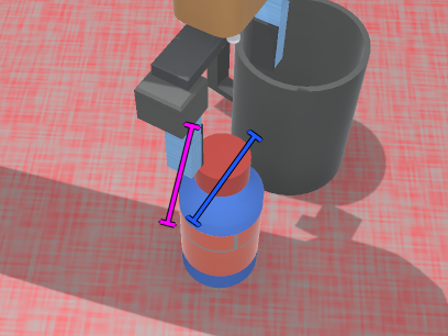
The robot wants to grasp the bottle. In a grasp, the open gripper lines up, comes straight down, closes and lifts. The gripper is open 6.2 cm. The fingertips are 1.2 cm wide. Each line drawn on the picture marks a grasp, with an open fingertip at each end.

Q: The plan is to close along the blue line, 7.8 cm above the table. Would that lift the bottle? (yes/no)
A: yes
